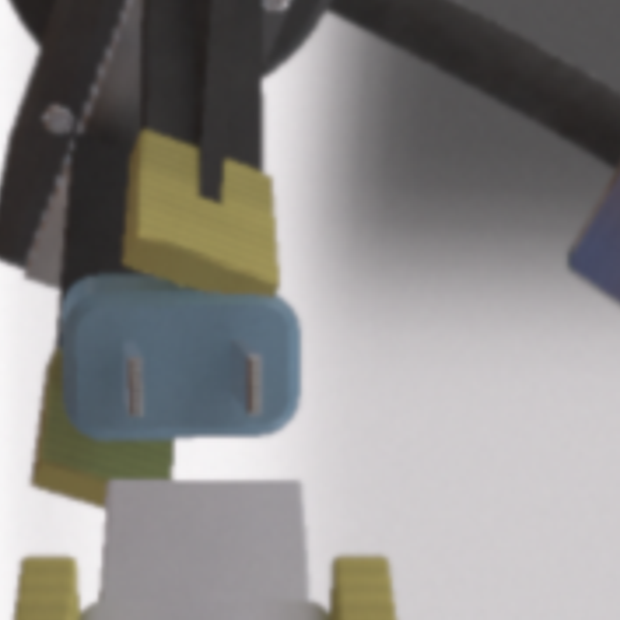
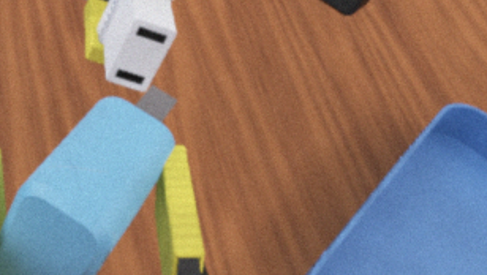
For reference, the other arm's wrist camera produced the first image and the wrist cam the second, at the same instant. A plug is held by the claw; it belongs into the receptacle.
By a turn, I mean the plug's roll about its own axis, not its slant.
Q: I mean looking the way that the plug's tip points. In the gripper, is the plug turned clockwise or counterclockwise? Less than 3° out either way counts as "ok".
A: clockwise
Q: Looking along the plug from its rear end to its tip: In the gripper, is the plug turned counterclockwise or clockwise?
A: clockwise
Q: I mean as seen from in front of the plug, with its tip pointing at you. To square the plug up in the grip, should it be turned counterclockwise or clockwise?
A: clockwise
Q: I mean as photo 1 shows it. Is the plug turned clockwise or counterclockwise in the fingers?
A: counterclockwise
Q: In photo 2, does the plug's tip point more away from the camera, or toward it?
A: away
